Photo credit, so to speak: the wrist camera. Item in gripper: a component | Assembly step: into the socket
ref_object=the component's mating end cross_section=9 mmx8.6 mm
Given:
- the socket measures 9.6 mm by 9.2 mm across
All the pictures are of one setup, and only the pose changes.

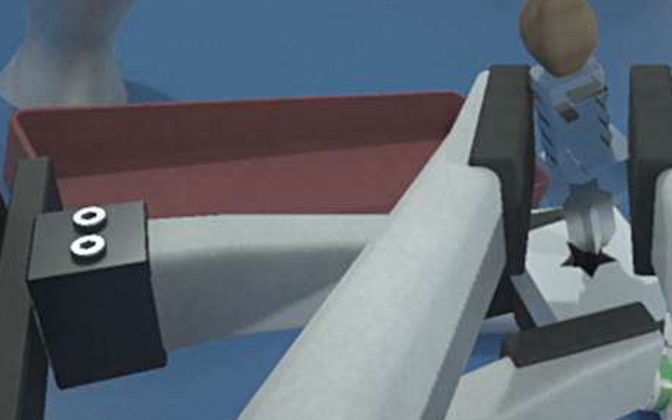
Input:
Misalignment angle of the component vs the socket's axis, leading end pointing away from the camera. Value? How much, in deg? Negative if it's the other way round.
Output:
1

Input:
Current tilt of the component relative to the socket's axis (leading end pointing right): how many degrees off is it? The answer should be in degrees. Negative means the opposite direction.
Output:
8

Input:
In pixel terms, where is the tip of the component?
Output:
(594, 245)

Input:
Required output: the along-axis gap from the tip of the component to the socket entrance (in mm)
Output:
1.9

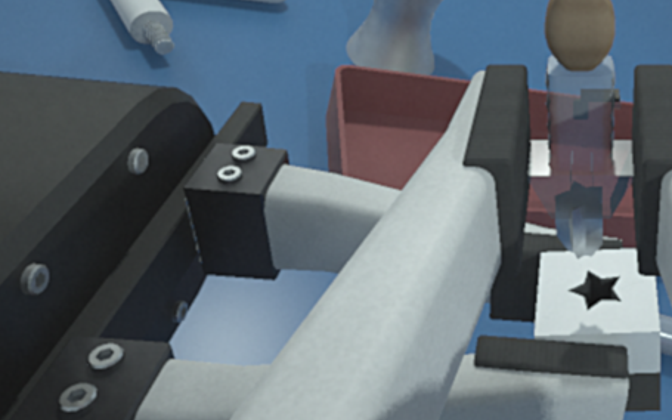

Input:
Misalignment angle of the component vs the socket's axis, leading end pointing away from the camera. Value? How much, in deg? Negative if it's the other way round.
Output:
0

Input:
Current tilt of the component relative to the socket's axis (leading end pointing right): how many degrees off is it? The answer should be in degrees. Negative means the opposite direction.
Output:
-3

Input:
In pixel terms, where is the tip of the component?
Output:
(581, 251)

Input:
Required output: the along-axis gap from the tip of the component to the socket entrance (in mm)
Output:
10.7

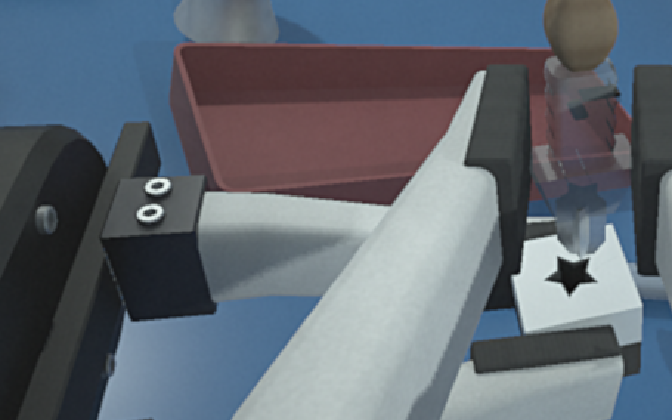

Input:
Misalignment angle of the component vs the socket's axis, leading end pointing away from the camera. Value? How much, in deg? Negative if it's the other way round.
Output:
-6

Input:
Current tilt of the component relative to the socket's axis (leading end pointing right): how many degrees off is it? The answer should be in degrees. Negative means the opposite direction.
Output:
-2

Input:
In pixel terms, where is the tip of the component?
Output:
(581, 251)

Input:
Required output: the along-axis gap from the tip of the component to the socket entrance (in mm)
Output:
12.0

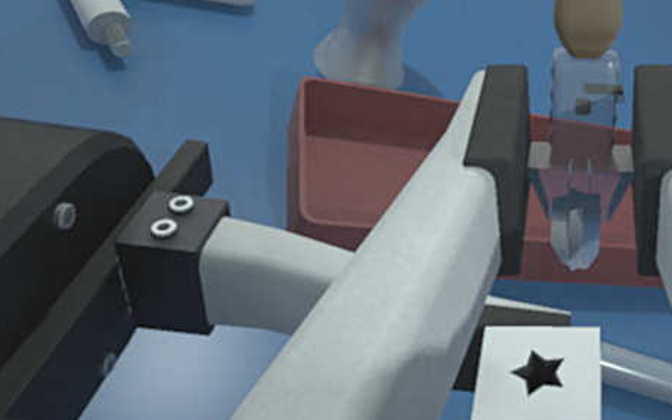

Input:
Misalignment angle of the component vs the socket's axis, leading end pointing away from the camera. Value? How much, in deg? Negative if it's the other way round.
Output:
-10

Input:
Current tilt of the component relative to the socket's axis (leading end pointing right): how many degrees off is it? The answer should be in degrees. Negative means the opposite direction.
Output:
-3

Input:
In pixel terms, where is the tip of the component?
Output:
(576, 263)

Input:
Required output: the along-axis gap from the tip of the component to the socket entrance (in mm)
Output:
21.8

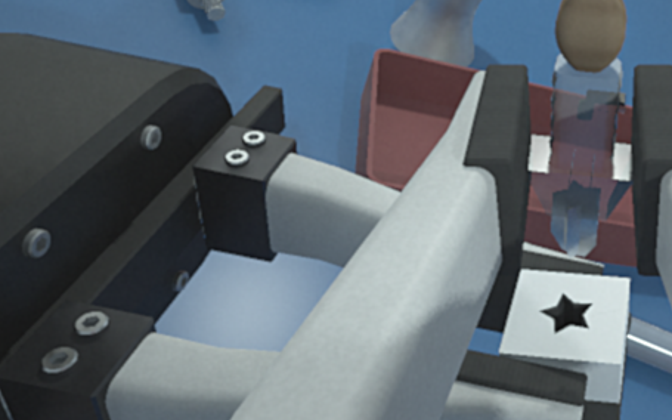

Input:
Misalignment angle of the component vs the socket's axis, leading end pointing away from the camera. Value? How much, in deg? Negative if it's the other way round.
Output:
1

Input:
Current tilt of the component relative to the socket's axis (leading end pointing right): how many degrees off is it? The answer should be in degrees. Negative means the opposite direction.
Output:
-4

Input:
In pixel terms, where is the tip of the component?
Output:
(574, 250)

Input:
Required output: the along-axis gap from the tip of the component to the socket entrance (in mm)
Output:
16.6

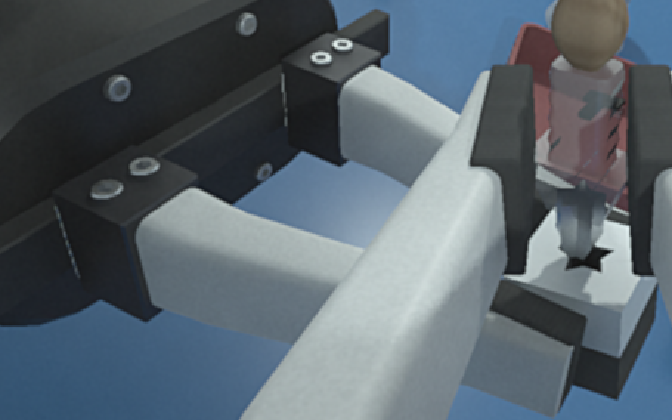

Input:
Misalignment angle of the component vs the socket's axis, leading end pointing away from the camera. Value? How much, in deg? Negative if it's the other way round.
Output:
1

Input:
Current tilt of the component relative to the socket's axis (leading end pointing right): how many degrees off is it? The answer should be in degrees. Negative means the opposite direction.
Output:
-2

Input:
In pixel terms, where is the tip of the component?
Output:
(577, 251)

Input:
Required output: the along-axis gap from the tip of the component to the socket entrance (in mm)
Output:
1.2
